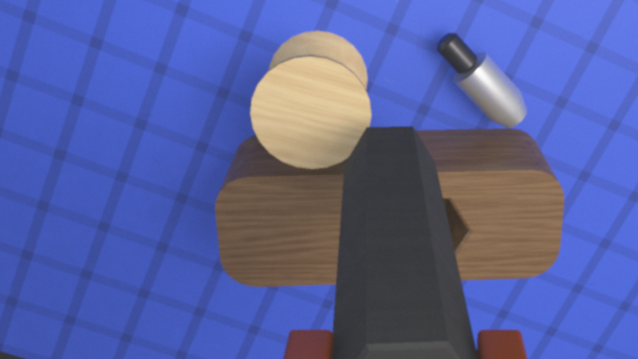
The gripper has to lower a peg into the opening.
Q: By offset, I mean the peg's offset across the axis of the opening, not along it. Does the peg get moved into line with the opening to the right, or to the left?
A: right
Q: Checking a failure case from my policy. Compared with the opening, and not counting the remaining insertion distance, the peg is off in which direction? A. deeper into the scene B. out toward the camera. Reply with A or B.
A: B
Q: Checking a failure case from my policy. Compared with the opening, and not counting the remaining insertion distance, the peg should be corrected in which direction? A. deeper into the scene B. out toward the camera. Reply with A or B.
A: A
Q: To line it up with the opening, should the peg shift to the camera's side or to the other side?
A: the other side
